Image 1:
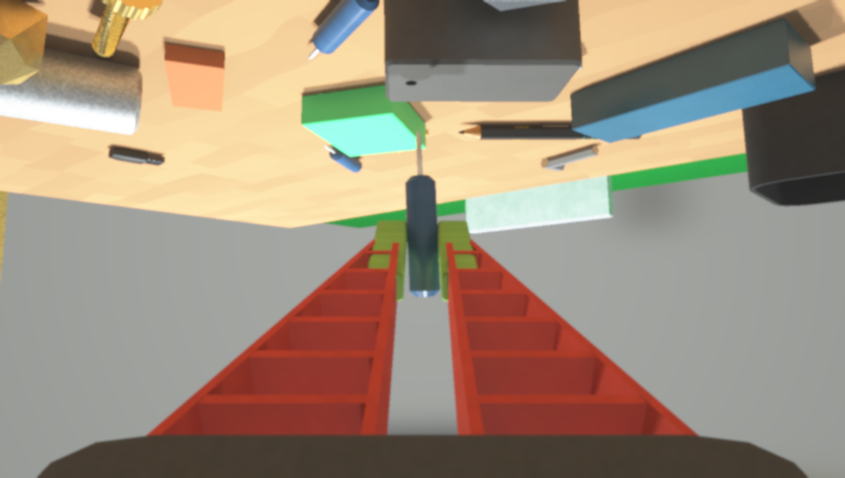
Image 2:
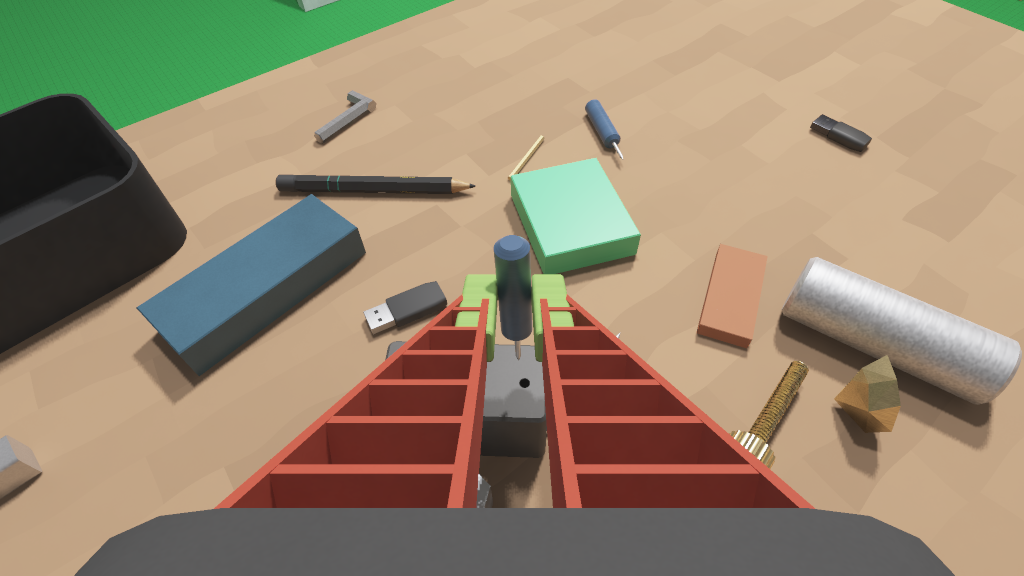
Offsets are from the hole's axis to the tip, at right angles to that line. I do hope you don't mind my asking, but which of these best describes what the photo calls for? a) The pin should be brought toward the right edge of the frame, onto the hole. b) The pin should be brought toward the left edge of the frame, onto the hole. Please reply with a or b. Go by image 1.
b
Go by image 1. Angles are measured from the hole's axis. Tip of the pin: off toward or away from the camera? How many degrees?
Toward, 6°
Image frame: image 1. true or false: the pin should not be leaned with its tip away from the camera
false
